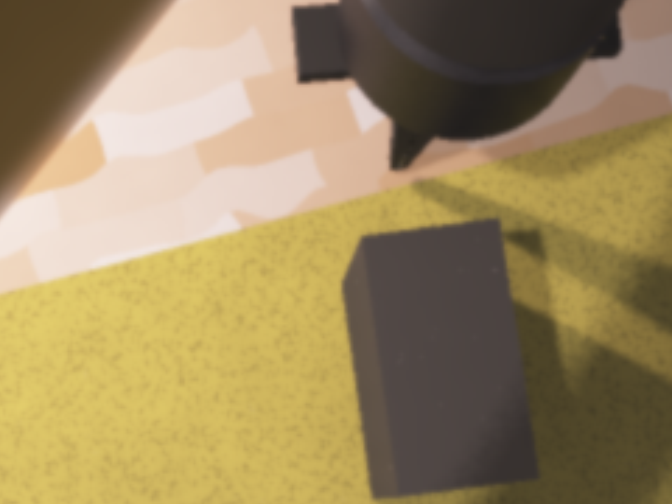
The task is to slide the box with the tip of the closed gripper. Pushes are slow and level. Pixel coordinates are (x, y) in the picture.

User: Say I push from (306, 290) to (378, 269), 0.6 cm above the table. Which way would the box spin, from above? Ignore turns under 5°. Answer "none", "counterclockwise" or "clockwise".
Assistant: clockwise
